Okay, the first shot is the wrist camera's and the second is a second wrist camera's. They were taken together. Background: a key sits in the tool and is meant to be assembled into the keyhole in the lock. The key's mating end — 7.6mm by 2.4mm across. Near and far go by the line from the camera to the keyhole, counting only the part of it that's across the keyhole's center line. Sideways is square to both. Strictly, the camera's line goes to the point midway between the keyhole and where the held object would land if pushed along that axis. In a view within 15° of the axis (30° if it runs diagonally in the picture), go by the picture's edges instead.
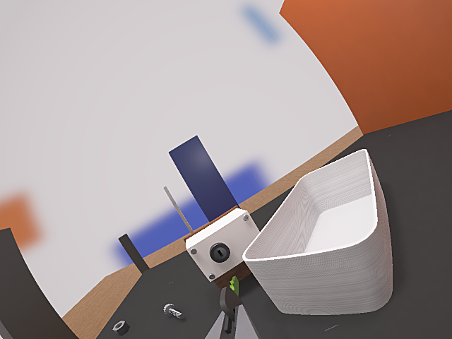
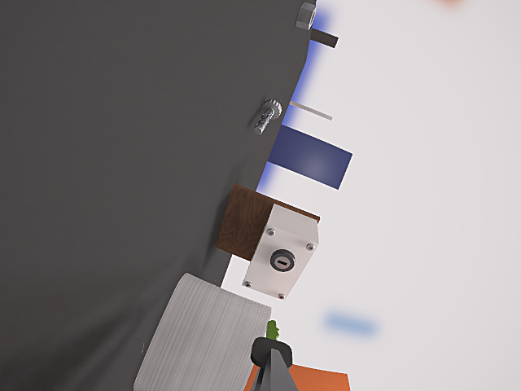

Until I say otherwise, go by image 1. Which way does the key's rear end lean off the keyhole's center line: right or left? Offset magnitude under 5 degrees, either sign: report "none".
left
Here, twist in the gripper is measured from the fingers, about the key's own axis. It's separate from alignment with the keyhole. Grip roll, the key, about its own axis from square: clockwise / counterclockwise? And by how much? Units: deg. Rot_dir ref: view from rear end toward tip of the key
Can't tell exactly from this view: probably between 12.0 degrees clockwise and 21.0 degrees counterclockwise. A closer look or another angle would help.
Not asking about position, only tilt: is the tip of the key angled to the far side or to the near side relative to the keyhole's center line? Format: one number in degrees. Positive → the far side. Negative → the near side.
-0.9
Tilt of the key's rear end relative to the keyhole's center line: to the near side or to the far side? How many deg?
0.9 degrees to the far side
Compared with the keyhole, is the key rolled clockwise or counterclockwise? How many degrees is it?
Hard to tell from this view: somewhere between 13.0 degrees clockwise and 21.0 degrees counterclockwise. I'd look again from closer, or from another side.
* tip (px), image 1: (234, 277)
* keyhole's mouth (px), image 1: (220, 253)
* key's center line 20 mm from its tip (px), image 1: (233, 293)
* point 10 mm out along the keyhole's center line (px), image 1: (222, 256)
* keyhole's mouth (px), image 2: (282, 262)
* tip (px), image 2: (273, 321)
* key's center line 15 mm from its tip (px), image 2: (272, 335)
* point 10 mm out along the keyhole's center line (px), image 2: (281, 270)
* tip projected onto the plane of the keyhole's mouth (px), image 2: (283, 262)
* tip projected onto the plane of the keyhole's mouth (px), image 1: (219, 253)
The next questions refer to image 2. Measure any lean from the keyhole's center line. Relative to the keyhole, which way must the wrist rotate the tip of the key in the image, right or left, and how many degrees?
Right, 4.6 degrees
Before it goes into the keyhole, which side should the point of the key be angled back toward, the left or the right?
It should be angled back toward the right.
